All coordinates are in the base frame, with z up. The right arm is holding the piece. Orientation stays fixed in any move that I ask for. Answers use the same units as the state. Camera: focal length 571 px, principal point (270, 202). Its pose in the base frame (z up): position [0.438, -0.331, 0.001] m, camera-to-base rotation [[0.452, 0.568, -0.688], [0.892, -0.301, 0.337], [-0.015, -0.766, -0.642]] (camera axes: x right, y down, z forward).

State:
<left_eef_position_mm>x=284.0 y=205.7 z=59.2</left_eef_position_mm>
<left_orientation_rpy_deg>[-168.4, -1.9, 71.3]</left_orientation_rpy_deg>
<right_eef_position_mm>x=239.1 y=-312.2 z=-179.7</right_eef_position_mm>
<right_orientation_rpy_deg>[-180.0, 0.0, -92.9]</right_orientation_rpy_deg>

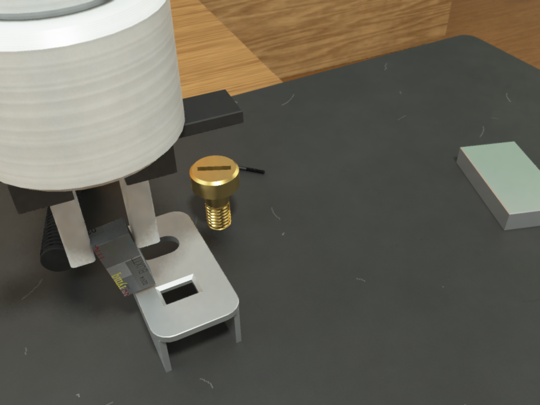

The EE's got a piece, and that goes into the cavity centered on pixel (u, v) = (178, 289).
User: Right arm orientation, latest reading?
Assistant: [-180.0, 0.0, -92.9]
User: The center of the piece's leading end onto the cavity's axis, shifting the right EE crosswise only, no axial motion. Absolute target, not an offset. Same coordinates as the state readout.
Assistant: x=250.0 y=-294.3 z=-179.7
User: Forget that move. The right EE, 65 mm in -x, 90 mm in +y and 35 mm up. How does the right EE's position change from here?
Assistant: x=-65.0 y=90.0 z=35.0
